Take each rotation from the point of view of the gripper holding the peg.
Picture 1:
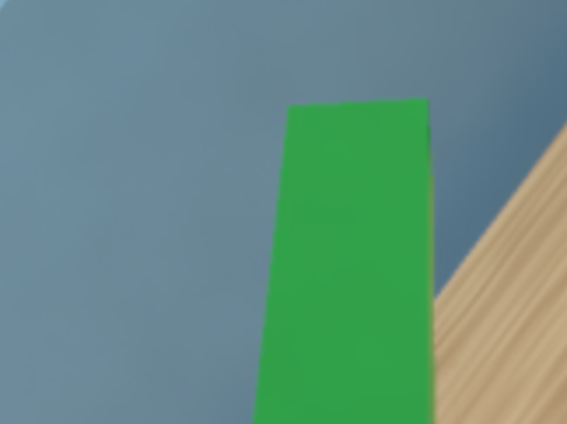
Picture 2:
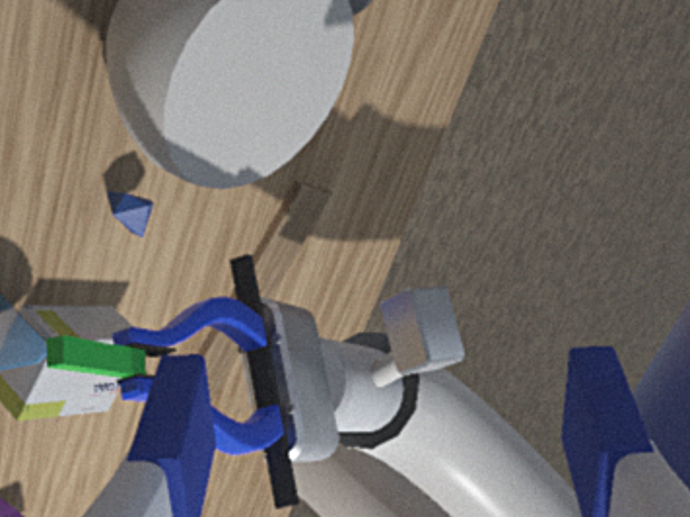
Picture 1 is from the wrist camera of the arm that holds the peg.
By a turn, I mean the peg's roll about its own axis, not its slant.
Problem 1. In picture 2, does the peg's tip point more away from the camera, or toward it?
Toward
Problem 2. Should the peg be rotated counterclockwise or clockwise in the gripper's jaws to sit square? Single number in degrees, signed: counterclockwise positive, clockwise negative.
-5
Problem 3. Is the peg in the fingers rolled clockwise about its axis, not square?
No
